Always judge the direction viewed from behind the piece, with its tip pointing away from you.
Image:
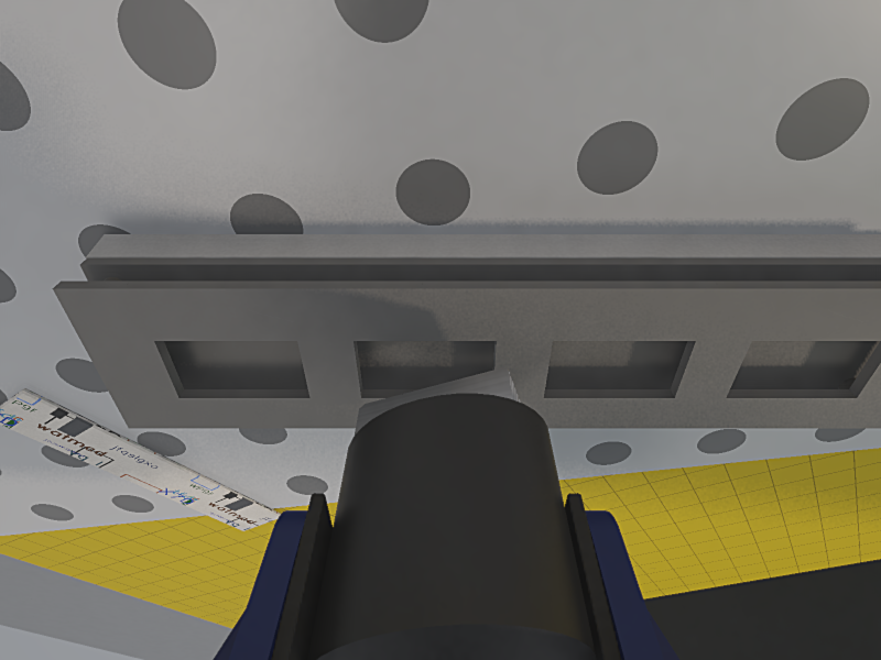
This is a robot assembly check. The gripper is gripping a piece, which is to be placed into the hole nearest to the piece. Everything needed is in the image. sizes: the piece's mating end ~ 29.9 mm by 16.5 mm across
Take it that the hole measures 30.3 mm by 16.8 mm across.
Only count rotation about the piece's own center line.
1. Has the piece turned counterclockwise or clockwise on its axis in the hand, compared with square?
counterclockwise
